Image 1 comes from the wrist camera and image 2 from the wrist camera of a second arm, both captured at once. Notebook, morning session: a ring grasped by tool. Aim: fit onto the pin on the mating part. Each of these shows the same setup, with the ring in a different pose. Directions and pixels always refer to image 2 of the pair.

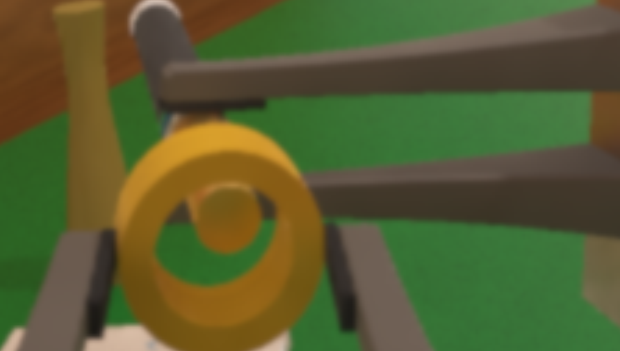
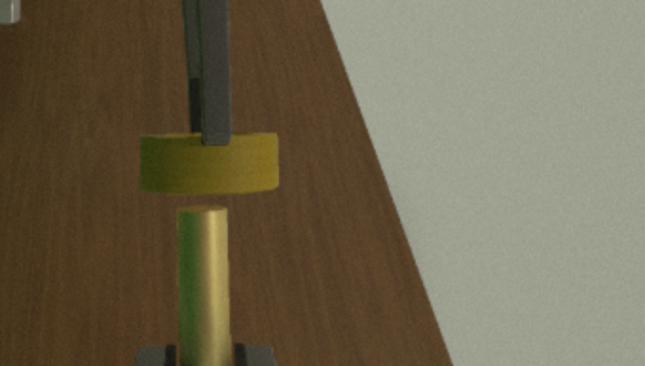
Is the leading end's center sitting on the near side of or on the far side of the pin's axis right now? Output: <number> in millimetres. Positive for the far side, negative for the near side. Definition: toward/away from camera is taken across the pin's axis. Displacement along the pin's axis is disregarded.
3.4
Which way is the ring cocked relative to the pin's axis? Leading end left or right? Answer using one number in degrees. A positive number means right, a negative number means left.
0
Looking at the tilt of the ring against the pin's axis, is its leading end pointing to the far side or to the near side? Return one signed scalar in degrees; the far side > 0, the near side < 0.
0
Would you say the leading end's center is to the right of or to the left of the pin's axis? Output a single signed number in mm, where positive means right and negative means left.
1.9

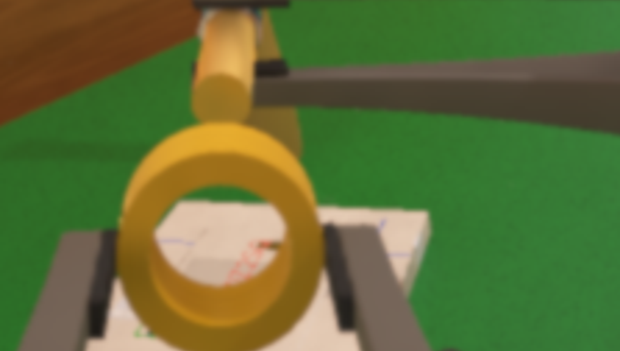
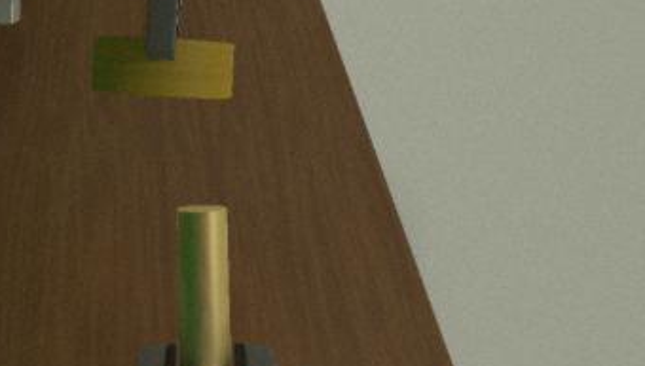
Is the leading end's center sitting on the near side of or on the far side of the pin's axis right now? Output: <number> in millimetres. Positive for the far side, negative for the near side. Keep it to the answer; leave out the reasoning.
-1.0
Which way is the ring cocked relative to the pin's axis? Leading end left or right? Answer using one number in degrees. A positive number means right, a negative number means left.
-4
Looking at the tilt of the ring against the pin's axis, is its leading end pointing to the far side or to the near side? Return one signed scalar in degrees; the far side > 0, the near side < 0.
4
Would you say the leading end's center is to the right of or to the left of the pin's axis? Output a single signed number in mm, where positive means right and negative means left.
-8.4

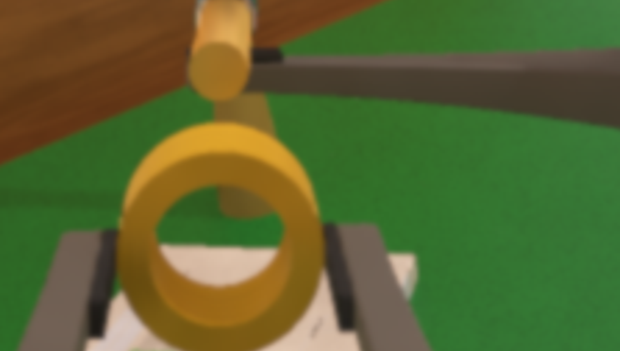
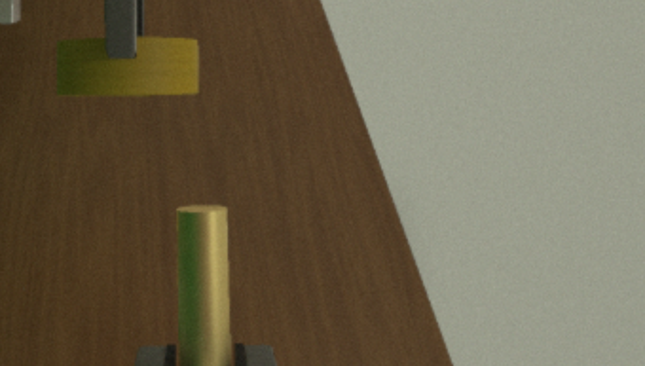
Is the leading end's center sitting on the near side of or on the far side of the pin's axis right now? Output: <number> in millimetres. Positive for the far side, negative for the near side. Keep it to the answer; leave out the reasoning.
-0.8
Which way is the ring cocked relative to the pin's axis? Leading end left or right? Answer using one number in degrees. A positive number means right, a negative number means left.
0
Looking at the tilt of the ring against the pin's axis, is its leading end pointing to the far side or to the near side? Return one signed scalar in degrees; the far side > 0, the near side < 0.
3
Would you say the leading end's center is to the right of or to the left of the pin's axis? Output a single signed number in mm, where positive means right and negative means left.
-15.7

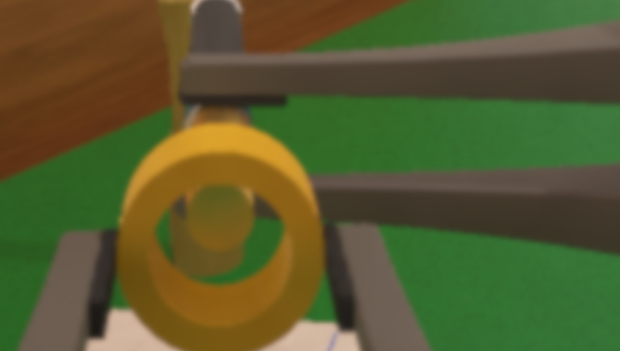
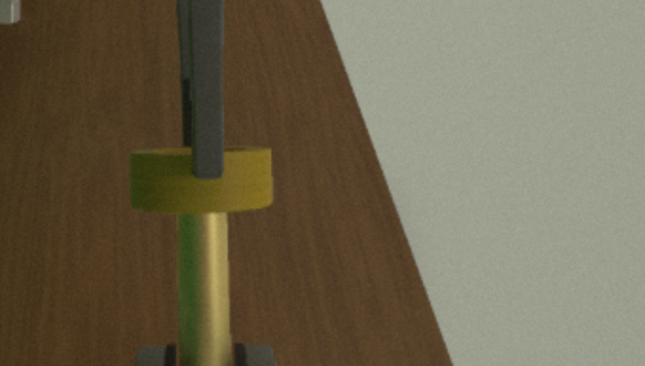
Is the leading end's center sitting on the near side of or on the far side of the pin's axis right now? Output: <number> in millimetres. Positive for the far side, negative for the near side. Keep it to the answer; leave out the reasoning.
0.0
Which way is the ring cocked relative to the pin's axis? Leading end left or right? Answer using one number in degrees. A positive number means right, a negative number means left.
0
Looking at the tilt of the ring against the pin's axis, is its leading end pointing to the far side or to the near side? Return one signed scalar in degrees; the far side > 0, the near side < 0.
0
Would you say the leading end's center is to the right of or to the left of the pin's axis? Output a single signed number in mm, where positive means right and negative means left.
0.0

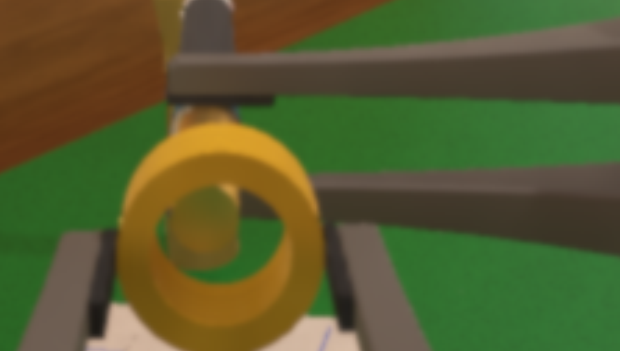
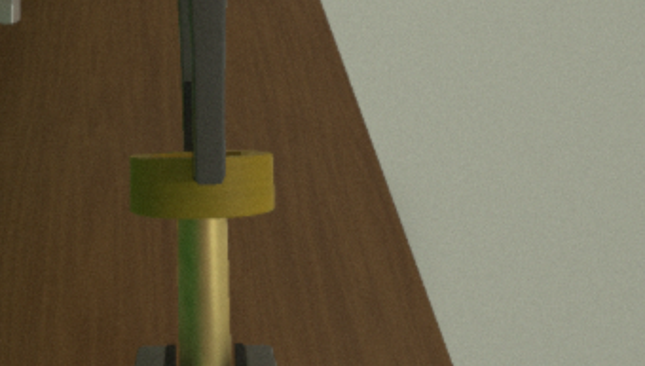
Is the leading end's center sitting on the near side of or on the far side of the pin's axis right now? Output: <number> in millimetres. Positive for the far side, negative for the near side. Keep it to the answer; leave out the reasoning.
-2.4
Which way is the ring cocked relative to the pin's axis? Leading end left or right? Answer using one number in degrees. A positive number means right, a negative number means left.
0
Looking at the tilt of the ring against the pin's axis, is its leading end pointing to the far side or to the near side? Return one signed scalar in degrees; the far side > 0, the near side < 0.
0
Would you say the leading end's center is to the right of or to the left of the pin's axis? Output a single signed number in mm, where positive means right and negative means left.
0.1
